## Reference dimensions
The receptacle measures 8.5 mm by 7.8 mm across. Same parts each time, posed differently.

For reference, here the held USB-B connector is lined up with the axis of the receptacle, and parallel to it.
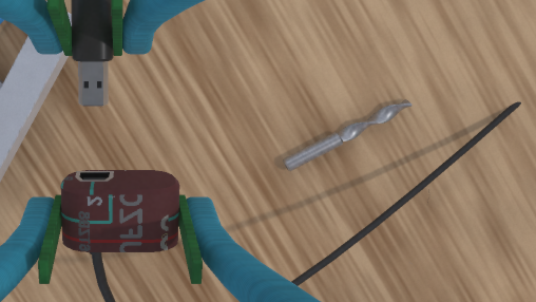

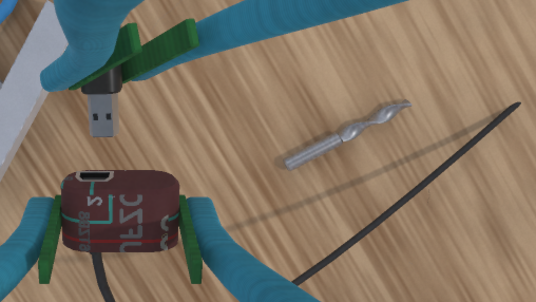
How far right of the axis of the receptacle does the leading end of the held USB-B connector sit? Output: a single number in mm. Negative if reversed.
3
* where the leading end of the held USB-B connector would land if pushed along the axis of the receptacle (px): [104, 177]
